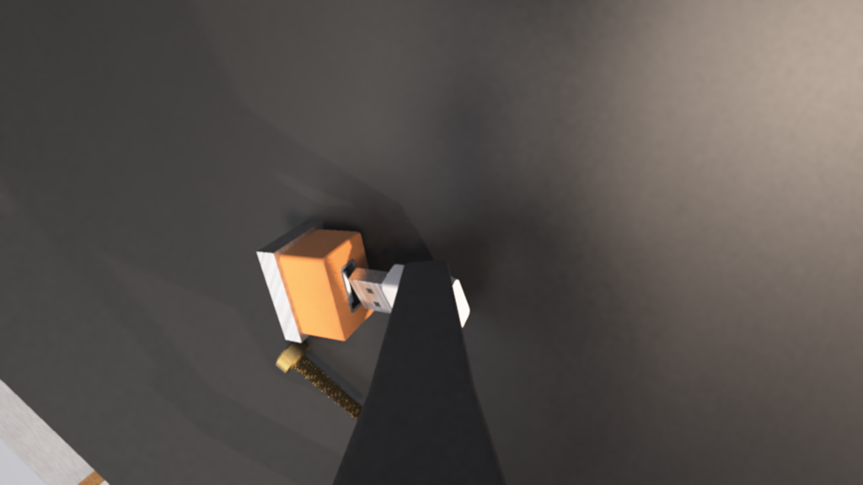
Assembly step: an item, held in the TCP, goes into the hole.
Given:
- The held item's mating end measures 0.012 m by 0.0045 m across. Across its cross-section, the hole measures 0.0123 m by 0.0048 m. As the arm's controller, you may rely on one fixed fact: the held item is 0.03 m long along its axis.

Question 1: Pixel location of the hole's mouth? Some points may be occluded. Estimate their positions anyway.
[352, 285]

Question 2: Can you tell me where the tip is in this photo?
[360, 288]

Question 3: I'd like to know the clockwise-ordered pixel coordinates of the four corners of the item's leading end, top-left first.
[356, 266], [372, 296], [364, 309], [347, 279]

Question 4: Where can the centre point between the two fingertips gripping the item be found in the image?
[431, 292]

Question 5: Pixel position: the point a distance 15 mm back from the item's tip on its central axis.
[407, 296]

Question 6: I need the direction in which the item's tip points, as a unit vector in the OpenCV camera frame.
[-0.86, -0.09, 0.50]

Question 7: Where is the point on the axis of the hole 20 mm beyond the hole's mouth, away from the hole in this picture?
[417, 294]

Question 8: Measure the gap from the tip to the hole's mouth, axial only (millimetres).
2.2

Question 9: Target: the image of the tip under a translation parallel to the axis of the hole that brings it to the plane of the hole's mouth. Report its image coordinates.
[353, 287]

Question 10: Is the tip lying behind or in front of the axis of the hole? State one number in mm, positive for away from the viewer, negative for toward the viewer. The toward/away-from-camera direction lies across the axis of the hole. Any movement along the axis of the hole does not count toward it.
0.6

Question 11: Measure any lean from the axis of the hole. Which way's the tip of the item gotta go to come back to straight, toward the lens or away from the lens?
Toward

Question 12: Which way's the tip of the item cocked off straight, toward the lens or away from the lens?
Away

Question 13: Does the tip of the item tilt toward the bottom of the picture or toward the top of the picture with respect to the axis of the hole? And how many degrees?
2° up

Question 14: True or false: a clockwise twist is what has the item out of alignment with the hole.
False

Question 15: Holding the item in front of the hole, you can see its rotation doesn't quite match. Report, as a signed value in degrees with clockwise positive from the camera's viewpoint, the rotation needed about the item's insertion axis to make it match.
+18 degrees
